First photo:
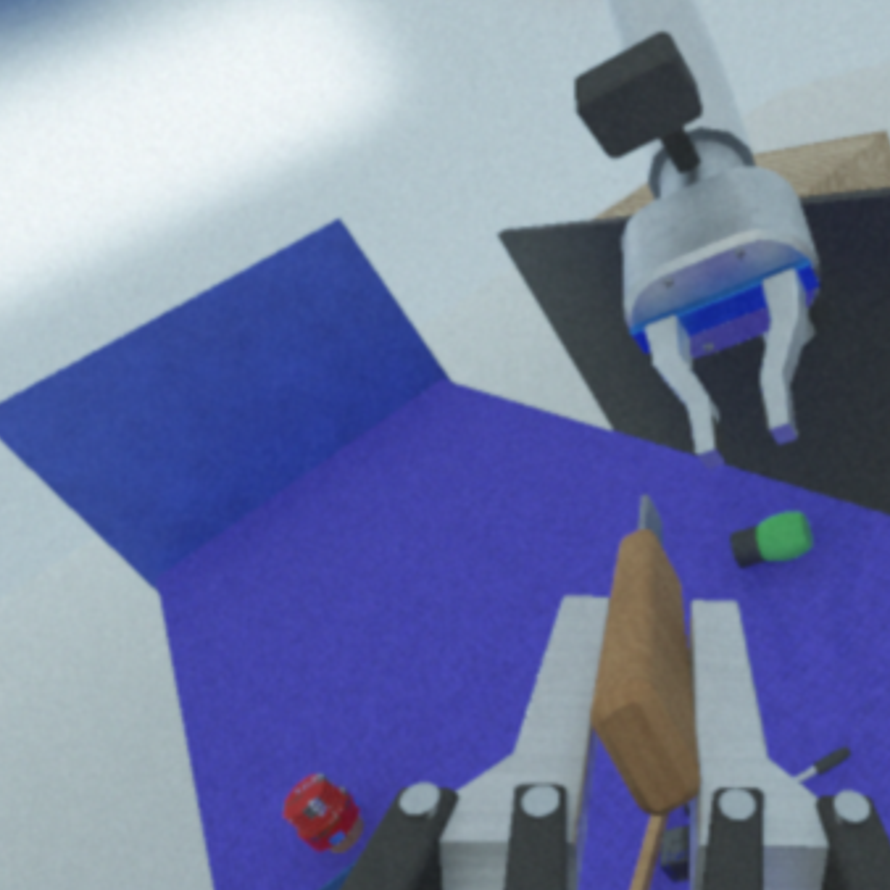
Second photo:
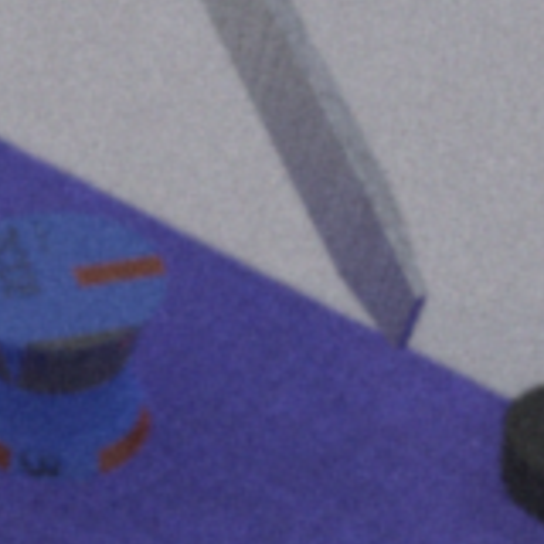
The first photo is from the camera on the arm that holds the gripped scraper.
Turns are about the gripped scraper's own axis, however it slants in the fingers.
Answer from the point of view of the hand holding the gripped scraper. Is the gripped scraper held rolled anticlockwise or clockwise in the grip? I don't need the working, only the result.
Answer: Anticlockwise

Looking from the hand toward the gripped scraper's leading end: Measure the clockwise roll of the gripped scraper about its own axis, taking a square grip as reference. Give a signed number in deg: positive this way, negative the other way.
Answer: -31

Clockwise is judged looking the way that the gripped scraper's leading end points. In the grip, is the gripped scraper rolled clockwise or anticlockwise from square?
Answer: Anticlockwise

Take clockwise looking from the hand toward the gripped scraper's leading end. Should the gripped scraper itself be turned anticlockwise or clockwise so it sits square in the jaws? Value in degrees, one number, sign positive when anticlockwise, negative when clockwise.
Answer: -31
